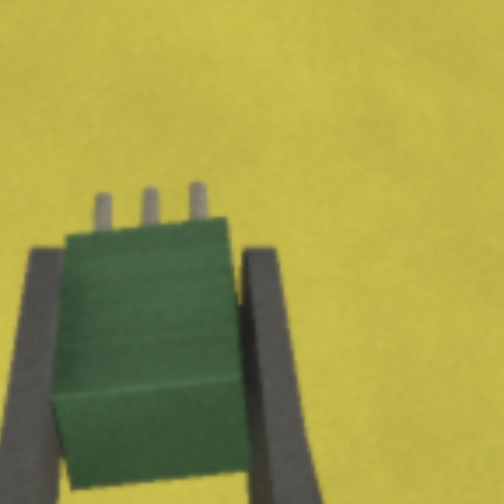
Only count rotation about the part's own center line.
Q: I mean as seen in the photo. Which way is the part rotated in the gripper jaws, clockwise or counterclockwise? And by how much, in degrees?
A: counterclockwise, 8 deg
